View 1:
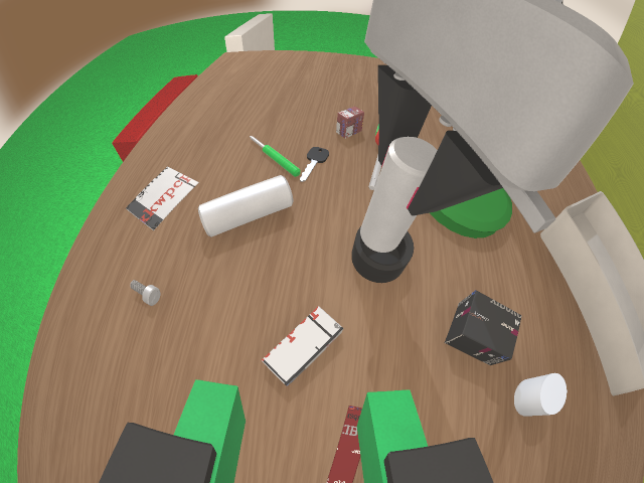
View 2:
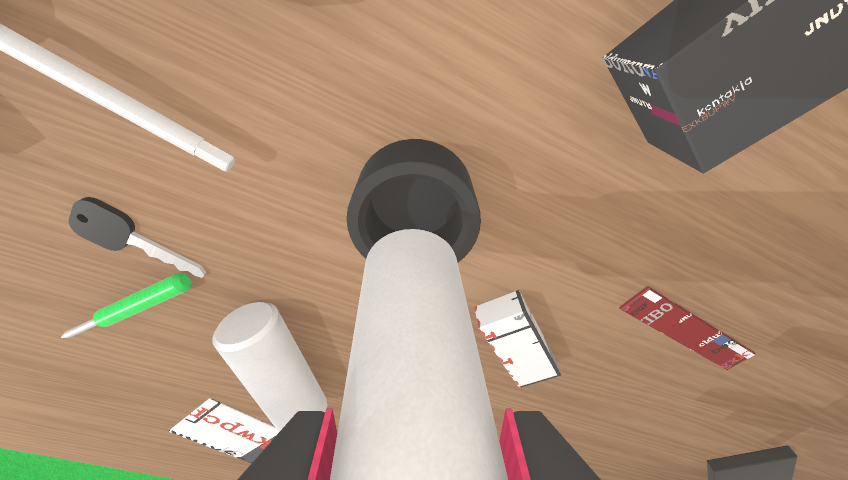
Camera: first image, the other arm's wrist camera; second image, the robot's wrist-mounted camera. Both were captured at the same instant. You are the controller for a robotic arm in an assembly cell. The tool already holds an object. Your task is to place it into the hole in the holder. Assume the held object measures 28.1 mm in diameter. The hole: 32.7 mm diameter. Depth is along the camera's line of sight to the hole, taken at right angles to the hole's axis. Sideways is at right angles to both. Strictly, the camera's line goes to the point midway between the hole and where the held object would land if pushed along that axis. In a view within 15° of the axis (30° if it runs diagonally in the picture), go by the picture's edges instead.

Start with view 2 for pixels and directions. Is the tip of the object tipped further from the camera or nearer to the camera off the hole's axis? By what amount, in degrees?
Further, 2°
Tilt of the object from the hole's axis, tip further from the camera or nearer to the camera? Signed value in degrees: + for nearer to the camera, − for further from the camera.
-2
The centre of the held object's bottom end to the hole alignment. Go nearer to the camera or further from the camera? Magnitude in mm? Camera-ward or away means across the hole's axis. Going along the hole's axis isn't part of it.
Nearer, 6.8 mm
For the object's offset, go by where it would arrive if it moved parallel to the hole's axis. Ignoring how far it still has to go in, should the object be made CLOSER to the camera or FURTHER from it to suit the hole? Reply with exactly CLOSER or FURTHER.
CLOSER
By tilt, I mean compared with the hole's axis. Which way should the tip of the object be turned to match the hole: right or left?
Right
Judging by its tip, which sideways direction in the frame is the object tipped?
Left
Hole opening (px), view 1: [385, 242]
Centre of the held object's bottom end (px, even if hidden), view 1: [379, 235]
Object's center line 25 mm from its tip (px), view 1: [390, 214]
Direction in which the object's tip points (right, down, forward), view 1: [-0.07, 0.49, 0.87]
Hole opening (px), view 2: [413, 226]
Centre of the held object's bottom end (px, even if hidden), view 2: [411, 264]
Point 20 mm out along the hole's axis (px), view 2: [412, 263]
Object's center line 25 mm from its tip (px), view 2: [413, 325]
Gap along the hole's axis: 11.9 mm
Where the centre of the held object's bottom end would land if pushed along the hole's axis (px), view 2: [412, 243]
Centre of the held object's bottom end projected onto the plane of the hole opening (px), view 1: [376, 244]
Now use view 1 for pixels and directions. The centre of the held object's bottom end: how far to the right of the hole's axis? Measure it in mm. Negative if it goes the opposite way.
-5.4
